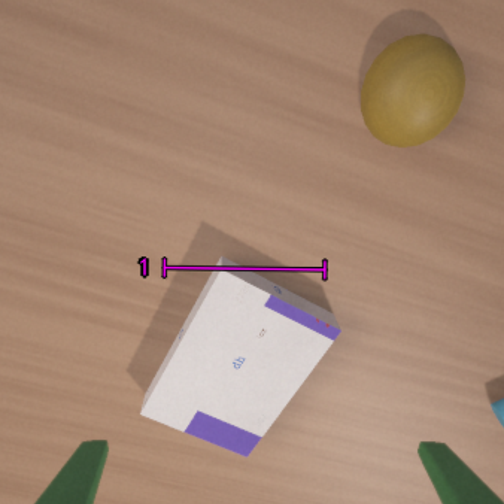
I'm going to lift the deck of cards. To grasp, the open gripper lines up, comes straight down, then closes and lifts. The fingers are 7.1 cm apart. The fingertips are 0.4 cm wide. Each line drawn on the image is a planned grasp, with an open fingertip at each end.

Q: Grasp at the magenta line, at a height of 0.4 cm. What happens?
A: A finger catches its edge, and pushes it aside.
